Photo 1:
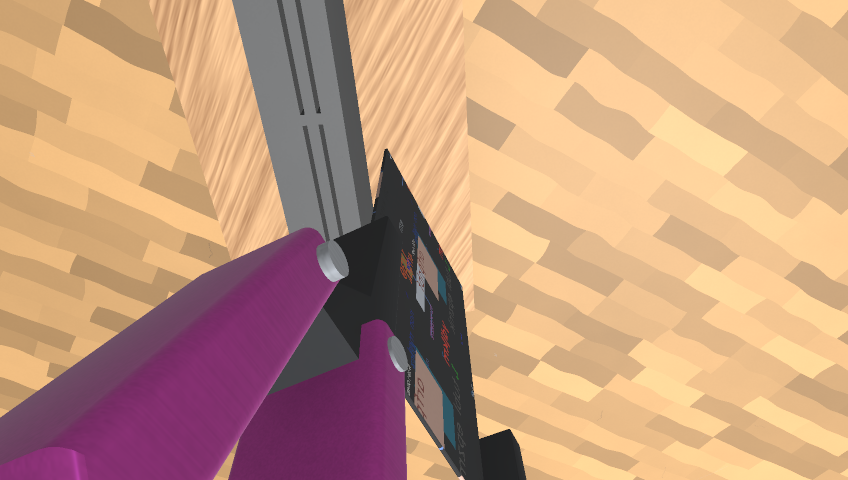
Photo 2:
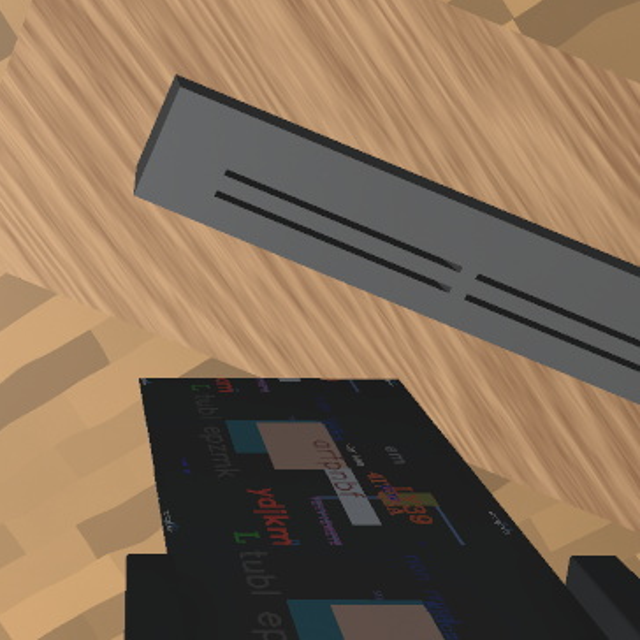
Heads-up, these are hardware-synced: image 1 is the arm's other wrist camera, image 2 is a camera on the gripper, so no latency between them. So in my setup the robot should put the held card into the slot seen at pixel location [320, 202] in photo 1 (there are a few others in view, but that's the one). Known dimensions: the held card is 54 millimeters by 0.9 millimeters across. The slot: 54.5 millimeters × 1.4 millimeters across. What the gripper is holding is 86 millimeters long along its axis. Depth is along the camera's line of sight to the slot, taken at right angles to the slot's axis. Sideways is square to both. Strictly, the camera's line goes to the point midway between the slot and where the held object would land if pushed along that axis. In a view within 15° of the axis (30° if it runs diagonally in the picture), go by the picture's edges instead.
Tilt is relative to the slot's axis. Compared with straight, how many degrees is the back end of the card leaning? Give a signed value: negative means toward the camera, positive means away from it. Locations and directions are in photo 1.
-5°

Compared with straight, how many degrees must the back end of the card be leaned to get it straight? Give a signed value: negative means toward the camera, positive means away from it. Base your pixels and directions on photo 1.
+5°

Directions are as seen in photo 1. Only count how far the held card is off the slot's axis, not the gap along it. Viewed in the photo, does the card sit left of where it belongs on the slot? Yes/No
No

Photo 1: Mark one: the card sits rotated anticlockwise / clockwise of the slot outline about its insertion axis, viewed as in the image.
anticlockwise
